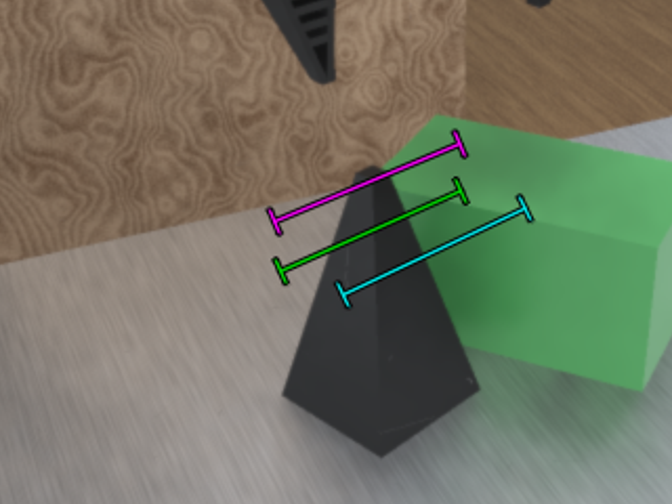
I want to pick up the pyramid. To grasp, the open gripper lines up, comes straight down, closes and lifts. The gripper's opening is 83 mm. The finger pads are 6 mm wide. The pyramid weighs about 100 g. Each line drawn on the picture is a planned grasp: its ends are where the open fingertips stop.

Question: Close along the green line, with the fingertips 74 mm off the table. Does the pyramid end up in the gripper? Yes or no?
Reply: Yes
